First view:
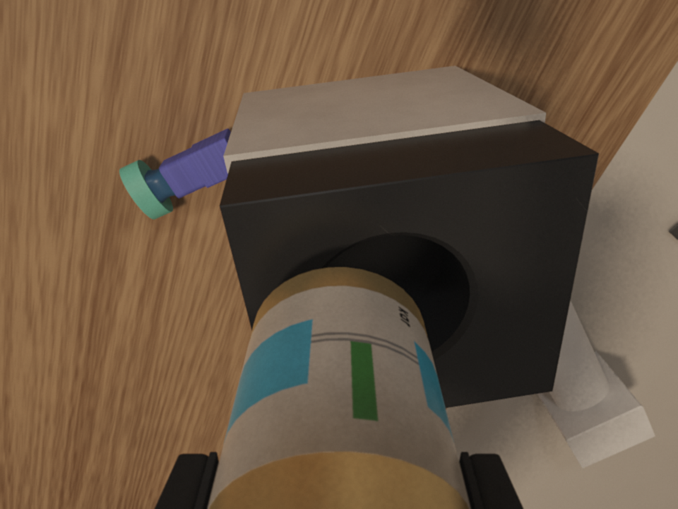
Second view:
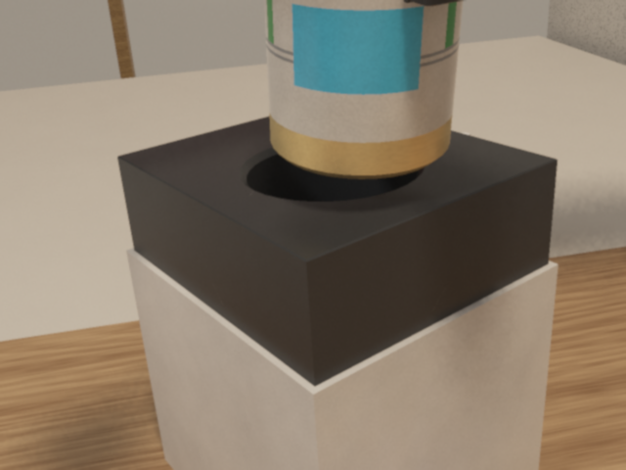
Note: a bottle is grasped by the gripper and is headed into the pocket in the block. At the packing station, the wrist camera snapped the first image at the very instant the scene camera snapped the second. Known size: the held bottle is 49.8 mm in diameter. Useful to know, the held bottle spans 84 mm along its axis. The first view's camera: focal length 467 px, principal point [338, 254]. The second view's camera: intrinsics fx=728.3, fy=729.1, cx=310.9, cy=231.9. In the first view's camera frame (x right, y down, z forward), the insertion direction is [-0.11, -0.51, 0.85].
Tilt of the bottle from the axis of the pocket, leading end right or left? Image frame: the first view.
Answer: right
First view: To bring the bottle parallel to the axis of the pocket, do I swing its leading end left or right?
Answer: left
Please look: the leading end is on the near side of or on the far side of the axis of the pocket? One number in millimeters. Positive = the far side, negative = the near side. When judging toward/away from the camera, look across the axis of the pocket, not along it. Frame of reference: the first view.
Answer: -5.8
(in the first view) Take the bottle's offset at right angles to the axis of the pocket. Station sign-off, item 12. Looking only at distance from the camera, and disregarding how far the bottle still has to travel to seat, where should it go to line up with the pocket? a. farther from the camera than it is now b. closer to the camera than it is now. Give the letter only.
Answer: a
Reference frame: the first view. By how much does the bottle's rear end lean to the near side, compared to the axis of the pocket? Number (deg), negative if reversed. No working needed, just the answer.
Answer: 2
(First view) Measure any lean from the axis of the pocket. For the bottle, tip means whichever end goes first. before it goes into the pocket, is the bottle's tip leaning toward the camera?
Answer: no
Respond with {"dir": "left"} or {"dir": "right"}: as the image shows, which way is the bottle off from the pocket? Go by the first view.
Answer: {"dir": "left"}
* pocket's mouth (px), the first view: [391, 310]
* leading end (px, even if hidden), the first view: [339, 335]
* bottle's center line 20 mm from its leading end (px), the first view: [339, 386]
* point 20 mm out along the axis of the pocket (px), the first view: [405, 353]
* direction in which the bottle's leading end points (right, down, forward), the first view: [0.00, -0.50, 0.86]
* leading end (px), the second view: [359, 142]
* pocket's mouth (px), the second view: [331, 165]
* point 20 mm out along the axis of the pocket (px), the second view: [328, 102]
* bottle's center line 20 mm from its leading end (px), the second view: [361, 73]
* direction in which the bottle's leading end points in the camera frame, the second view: [0.01, 0.86, 0.51]
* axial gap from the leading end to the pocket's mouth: 12.4 mm
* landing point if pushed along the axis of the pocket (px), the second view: [360, 183]
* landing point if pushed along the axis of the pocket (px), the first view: [334, 309]
